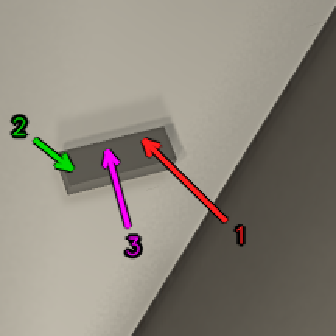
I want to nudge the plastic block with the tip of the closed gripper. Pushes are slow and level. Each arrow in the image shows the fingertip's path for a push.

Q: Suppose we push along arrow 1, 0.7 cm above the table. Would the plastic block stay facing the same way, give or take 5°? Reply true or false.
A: false
